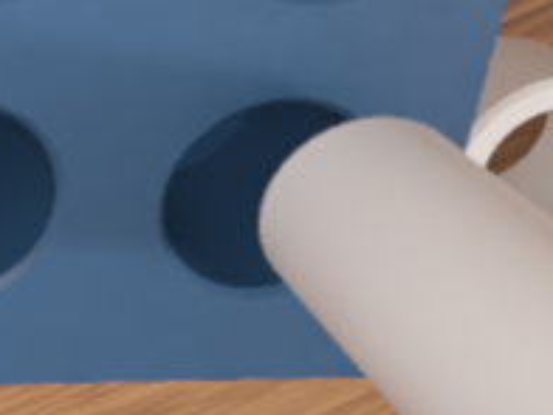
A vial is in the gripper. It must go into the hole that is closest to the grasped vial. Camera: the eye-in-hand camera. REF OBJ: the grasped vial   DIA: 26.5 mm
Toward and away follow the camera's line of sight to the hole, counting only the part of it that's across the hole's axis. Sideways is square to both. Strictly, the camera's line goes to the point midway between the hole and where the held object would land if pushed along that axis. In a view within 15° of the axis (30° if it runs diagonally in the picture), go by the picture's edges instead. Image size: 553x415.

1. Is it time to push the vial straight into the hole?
No. Tilt the vial's rear end 3° to the far side, pivoting on its leading end. Move the vial 7.2 mm toward the bottom of the picture and 3.0 mm to the near side. Then guide it straight in.

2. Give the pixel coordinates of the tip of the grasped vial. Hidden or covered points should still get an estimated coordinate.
(359, 206)

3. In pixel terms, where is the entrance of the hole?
(272, 201)

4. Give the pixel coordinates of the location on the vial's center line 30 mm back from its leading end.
(501, 340)

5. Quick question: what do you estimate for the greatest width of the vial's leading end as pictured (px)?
195 px

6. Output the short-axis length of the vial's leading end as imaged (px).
152 px

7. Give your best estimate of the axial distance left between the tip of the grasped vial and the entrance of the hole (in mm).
7.8 mm

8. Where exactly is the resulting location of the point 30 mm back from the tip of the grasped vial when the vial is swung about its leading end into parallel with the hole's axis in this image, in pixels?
(512, 343)
